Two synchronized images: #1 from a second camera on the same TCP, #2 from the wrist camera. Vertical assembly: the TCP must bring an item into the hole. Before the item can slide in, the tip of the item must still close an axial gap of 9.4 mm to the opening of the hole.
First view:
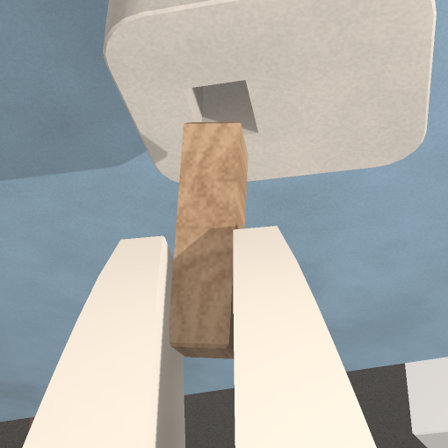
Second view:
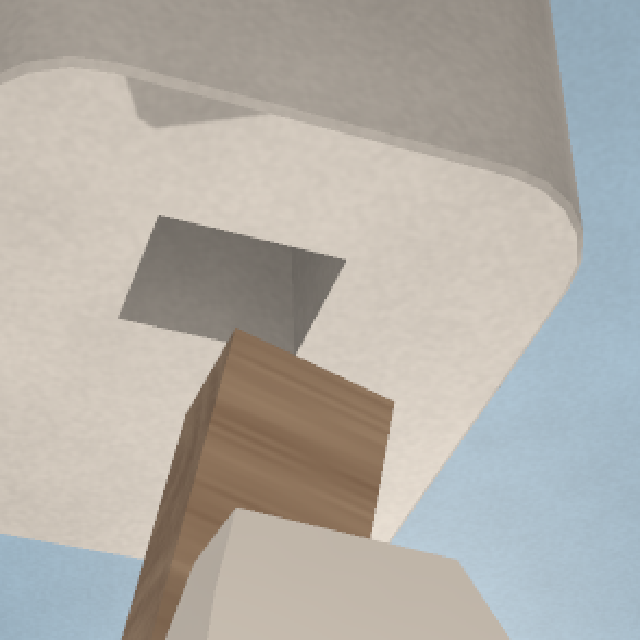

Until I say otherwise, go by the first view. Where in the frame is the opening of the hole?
[222, 111]
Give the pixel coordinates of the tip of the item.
[217, 137]
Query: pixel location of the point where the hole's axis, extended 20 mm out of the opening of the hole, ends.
[220, 205]
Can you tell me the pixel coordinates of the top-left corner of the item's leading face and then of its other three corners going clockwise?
[187, 122], [237, 121], [244, 151], [199, 151]
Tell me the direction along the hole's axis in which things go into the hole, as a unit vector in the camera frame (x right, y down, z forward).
[0.03, -0.90, 0.44]
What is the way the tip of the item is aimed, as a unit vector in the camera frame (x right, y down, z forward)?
[0.06, -0.97, 0.22]
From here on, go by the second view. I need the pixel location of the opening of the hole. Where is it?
[230, 289]
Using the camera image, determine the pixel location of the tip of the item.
[289, 403]
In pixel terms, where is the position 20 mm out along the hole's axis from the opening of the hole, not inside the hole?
[232, 508]
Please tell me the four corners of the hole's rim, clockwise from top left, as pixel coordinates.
[158, 214], [346, 259], [294, 357], [117, 318]
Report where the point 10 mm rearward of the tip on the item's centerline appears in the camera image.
[267, 499]
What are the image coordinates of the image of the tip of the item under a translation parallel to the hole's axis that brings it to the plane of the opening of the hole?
[286, 305]
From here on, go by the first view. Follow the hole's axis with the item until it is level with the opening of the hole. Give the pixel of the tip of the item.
[218, 94]
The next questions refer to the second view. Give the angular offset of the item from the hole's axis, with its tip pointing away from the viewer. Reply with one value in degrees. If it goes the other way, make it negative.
9
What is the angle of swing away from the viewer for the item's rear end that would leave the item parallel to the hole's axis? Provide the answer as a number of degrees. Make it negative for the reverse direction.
9
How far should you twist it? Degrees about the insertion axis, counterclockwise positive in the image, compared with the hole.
+5
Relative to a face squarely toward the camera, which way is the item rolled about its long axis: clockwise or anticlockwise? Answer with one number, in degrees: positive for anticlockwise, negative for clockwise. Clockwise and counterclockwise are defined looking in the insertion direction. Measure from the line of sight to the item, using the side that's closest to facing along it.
-15
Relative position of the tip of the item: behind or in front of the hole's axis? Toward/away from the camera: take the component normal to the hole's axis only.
behind
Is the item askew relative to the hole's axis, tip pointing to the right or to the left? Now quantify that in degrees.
10 deg right
